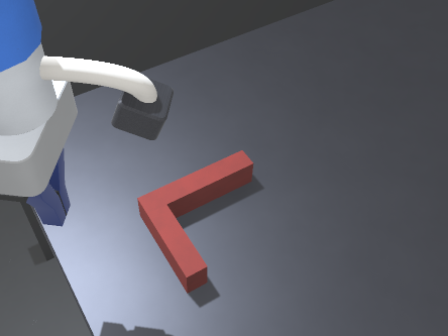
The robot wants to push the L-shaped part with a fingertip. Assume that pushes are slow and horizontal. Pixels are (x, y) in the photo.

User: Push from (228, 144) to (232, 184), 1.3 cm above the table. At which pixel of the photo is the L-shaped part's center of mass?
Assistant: (189, 210)

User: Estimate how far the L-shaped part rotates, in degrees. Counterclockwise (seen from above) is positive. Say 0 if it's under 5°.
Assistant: -22
